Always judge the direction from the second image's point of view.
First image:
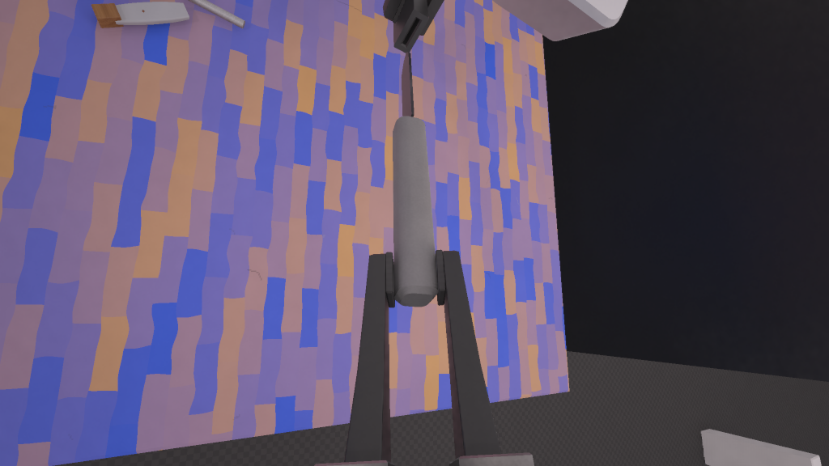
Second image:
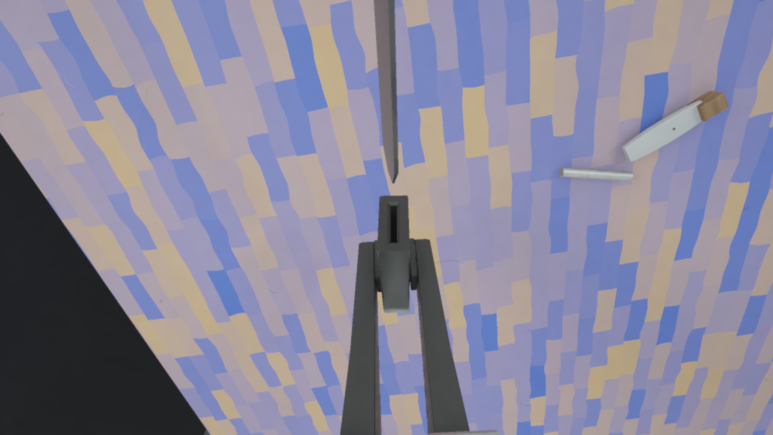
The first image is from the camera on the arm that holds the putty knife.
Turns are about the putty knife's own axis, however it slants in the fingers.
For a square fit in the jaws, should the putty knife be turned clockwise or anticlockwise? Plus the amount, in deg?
17° anticlockwise
